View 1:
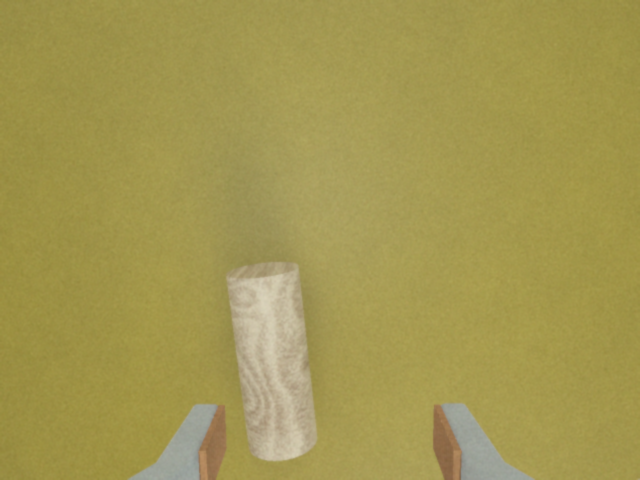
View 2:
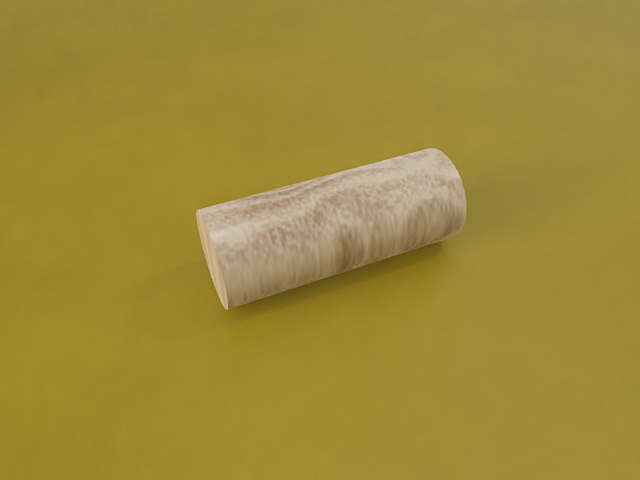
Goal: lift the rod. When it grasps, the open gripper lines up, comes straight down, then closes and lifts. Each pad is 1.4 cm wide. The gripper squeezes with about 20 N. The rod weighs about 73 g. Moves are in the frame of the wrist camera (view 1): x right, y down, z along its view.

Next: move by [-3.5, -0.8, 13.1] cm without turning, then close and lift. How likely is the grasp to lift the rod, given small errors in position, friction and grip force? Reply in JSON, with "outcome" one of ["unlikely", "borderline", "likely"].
{"outcome": "likely"}

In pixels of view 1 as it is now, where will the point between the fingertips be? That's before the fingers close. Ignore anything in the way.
[261, 326]

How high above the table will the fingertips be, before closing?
2.0 cm
